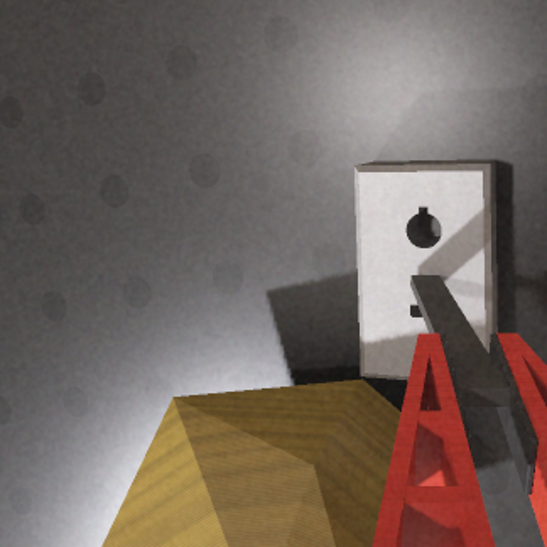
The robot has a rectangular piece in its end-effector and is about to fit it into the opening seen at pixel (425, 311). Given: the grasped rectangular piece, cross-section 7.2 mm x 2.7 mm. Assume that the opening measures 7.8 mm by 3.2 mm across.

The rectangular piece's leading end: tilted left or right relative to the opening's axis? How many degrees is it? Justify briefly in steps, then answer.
Leading end at (425, 280)
50 mm back along its center line: (459, 349)
If it were straight, that would be at (376, 348)
The difference has a component of 81.2 px right
At about 5.77 px/mm, that's 81.2 / 5.77 = 14.1 mm
Its rear end leans asin(14.1 / 50) = 16° that way, so its leading end points left
=> Left, 16 degrees
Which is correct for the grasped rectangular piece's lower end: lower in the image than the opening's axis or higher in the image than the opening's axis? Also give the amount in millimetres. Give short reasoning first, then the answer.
Leading end at (425, 280), opening at (425, 311)
Gap along the axis ≈ 1.2 mm
Pushed straight in, it lands at (425, 279)
Its miss has a component of 31.6 px toward the top of the picture
Scale that way ≈ 3.88 px/mm
Offset = 31.6 / 3.88 = 8.1 mm
=> Higher, 8.1 mm
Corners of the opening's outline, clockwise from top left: (410, 304), (440, 305), (441, 318), (410, 316)
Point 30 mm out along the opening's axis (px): (401, 352)
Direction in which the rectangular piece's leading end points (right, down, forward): [0.00, -0.08, 1.00]
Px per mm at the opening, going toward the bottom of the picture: 3.9
